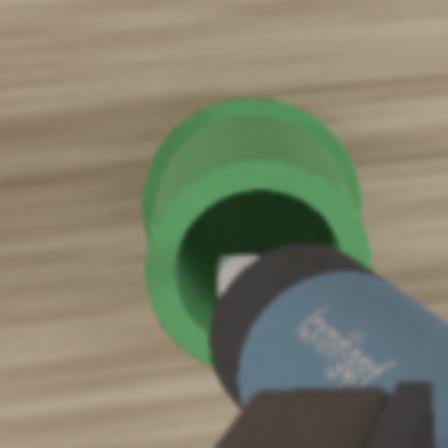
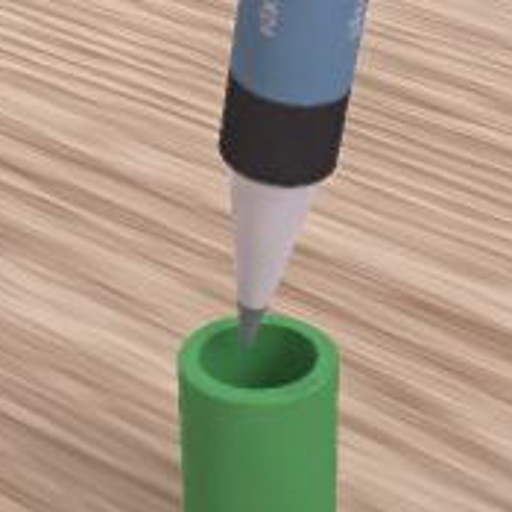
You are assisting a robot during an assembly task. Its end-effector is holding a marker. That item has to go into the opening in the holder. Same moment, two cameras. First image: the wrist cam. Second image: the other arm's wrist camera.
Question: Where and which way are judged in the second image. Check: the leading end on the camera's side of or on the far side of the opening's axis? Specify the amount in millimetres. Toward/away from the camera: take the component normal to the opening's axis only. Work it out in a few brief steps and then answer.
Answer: The second image: leading end at (246, 342), opening at (258, 355)
The first image: leading end at (226, 263), opening at (260, 270)
Let g be the gap along the axis, d the offset away from the second image's camera, and s the offset to the right in the second image
s ≈ -1.8 mm
In the second image it looks 2.0 mm out along the axis: 0.84 g + 0.55 d = 2.0
In the first image it looks -1.1 mm out along the axis: 0.22 g - 0.73 d - 0.64 s = -1.1
Solving: g = 0.3 mm, d = 3.2 mm
Answer: far side, 3.2 mm
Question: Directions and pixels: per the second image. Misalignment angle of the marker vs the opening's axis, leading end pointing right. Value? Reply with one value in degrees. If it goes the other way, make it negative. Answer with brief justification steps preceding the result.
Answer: Leading end at (246, 342)
50 mm back along its center line: (292, 64)
If it were straight, that would be at (241, 40)
The difference has a component of 50.5 px right
At about 7.22 px/mm, that's 50.5 / 7.22 = 7.0 mm
Its back end leans asin(7.0 / 50) = 8° that way, so its leading end points left
Answer: -8
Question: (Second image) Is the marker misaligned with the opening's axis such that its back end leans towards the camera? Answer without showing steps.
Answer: yes
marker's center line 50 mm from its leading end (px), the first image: (342, 373)
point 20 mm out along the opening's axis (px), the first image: (264, 312)
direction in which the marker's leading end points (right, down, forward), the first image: [-0.43, -0.14, 0.89]
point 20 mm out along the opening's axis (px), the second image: (256, 241)
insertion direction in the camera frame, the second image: [-0.02, 0.83, 0.55]
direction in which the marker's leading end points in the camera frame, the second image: [-0.17, 0.75, 0.64]
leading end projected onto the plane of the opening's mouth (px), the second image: (246, 344)
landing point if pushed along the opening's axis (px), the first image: (226, 263)
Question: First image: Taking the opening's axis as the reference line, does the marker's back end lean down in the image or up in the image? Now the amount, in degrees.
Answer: up, 1°
